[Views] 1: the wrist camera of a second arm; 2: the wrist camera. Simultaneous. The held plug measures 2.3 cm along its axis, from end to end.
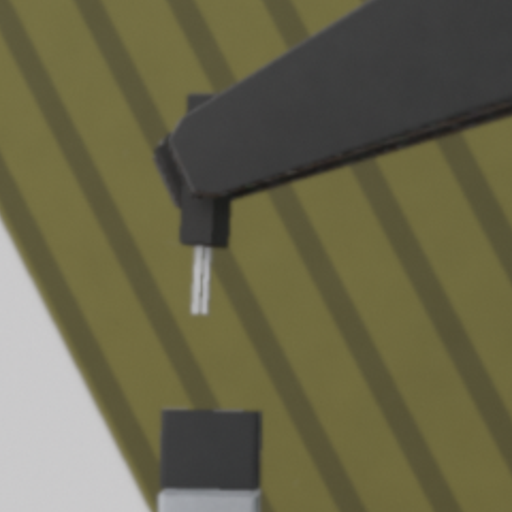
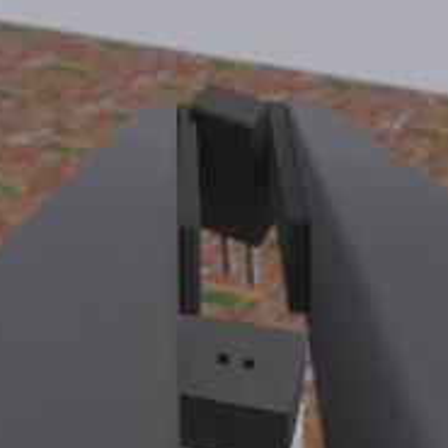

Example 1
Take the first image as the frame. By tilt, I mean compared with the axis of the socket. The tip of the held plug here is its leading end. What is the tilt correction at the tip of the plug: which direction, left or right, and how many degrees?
Right, 2°
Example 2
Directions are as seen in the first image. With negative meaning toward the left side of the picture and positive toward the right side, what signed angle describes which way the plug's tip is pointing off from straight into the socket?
-2°
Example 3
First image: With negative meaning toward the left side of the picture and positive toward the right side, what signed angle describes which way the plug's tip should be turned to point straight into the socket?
+2°
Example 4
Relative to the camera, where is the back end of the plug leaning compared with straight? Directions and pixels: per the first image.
Toward the camera
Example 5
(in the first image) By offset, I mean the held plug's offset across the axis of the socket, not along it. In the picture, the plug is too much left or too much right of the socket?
Too much left
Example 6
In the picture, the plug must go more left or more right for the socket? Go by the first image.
More right
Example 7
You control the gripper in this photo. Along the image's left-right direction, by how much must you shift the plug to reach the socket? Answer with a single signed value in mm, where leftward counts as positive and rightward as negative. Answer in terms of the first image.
-2 mm
